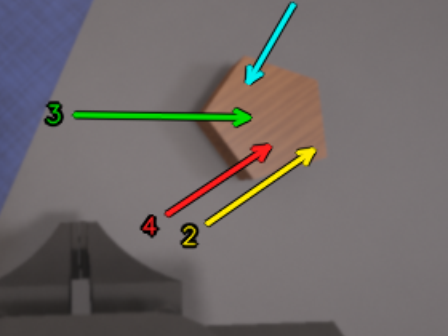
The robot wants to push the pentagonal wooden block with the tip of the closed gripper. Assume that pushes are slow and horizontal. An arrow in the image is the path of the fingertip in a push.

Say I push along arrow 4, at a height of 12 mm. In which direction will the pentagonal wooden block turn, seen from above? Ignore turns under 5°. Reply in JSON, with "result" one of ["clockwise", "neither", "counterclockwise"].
{"result": "counterclockwise"}

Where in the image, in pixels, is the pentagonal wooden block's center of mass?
[261, 119]

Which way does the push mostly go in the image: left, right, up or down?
right
